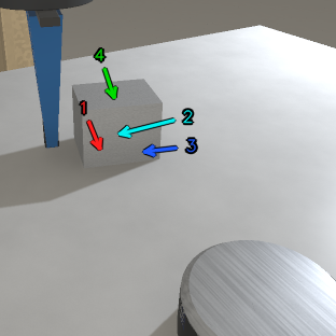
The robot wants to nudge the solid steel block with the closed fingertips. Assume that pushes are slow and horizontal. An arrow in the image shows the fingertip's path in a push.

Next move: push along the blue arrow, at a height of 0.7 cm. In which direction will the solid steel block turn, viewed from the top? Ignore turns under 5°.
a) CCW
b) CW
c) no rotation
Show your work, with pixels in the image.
The push goes from [176, 148] to [145, 151].
In the image, it goes mostly left.
The center of mass is at [115, 121]. Projected to the push's height, it's at [115, 141].
The push's line passes below the center of mass.
Pushing left, below the center of mass, turns it clockwise.
Answer: b
